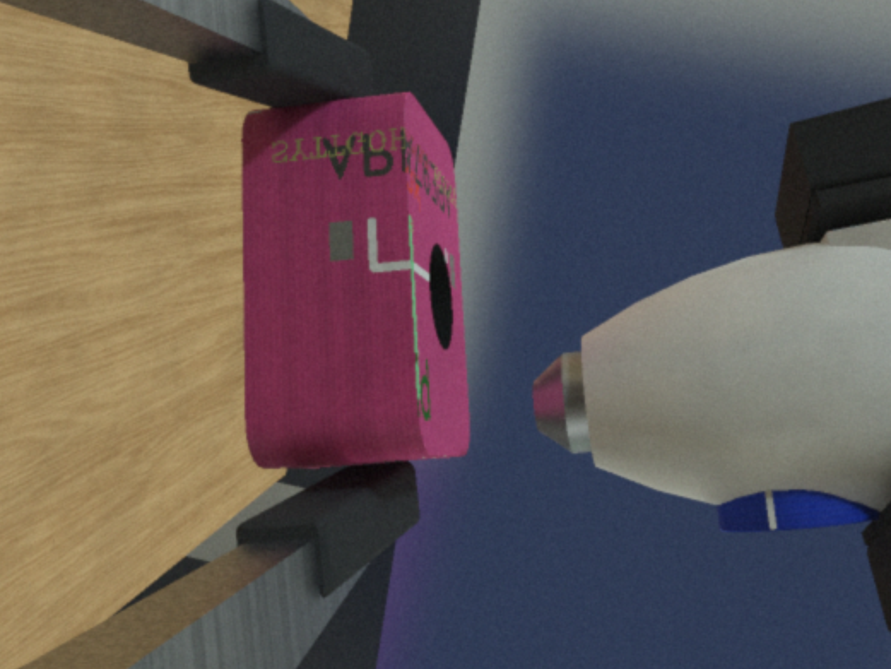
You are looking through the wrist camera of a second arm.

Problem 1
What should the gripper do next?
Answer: Shift the held insert 12 mm up in the image and 4 mm away from the camera. Then slide it straight in.
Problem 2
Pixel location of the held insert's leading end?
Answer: x=536, y=406
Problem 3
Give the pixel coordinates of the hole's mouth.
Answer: x=441, y=296
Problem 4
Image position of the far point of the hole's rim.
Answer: x=452, y=298
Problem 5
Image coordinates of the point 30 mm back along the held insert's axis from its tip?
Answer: x=849, y=374
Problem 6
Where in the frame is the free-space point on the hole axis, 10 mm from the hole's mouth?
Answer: x=537, y=287
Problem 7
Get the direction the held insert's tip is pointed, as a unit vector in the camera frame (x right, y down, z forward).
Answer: [-0.99, 0.11, 0.09]
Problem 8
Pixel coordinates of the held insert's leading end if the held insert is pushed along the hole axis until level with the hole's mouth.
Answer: x=443, y=413
